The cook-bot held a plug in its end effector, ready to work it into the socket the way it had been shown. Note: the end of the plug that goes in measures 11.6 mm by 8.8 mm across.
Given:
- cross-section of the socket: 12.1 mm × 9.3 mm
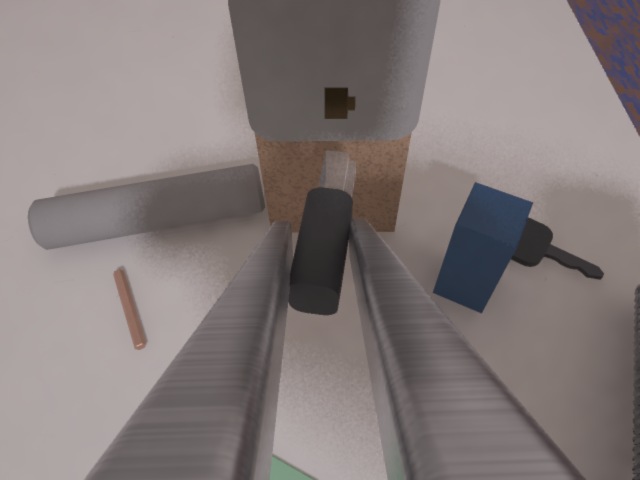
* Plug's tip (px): (337, 164)
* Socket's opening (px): (336, 103)
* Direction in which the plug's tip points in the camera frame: [0.15, -0.82, 0.55]
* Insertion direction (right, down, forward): [0.01, -0.83, 0.56]
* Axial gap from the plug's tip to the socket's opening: 18.5 mm
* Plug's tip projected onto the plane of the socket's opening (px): (336, 120)
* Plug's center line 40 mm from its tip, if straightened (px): (339, 285)

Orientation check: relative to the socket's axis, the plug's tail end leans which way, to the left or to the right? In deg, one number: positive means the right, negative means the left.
-8

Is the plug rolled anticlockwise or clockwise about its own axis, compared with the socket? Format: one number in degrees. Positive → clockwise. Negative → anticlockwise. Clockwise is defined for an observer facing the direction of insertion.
0

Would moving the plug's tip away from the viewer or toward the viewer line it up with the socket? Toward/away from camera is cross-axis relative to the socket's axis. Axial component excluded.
Toward

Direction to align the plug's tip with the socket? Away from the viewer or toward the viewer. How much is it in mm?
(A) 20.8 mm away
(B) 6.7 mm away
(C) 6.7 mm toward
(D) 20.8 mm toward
C
